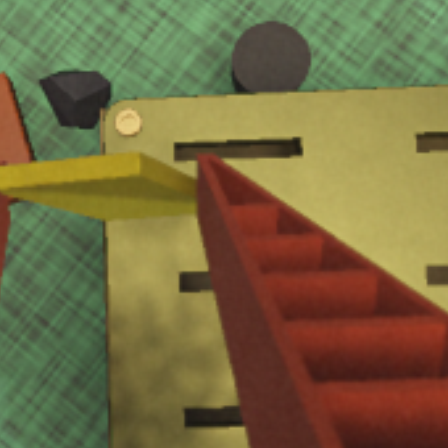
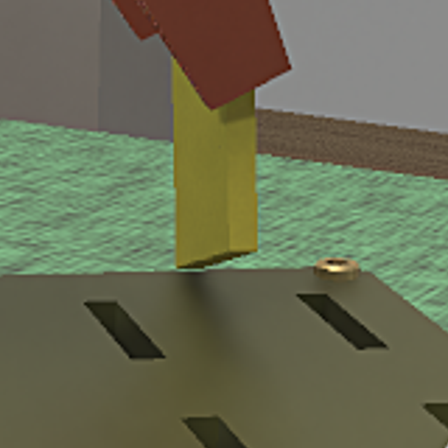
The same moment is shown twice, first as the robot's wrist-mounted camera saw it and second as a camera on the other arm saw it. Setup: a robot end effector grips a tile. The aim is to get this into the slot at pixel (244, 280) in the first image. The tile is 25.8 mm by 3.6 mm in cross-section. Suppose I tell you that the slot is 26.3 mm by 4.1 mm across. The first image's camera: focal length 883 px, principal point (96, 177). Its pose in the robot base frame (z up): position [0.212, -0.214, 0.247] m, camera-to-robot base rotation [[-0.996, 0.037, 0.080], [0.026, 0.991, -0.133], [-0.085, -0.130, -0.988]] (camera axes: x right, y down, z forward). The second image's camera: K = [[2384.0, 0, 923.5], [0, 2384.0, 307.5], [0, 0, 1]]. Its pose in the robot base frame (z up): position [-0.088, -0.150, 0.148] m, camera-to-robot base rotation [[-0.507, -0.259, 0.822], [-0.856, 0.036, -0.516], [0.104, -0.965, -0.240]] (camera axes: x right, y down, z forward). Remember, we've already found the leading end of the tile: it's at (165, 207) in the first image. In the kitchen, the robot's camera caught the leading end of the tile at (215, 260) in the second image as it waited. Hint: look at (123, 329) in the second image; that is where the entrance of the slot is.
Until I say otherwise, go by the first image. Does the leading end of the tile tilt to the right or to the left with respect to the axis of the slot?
right

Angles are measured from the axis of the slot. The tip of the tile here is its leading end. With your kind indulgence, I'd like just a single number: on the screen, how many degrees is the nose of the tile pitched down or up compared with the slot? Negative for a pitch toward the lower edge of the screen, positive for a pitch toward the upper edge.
-1.6°

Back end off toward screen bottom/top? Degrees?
Toward screen top, 1.6°

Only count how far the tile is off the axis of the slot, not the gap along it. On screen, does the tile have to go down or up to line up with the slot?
Down

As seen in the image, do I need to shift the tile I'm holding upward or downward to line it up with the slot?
downward

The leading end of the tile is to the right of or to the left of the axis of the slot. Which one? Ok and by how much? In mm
15.7 mm left

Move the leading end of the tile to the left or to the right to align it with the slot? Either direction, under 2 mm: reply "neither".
right
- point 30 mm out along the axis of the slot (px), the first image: (258, 277)
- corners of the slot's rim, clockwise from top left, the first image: (178, 272), (309, 268), (310, 288), (179, 292)
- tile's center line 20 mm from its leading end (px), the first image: (128, 195)
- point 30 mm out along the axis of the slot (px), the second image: (129, 84)
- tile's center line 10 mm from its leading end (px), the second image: (214, 183)
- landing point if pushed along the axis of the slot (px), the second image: (214, 293)
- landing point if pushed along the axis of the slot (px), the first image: (165, 209)

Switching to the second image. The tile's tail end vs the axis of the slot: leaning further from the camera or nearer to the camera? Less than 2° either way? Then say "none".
further
